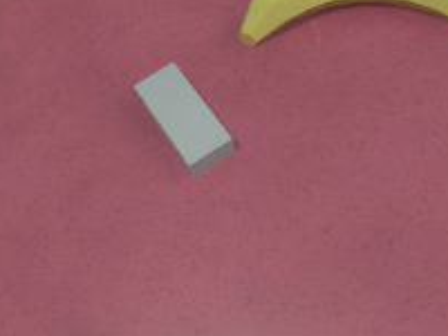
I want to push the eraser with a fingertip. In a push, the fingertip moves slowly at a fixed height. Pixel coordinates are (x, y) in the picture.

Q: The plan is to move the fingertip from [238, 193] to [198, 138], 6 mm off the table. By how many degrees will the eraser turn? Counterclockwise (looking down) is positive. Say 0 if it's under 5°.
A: 0
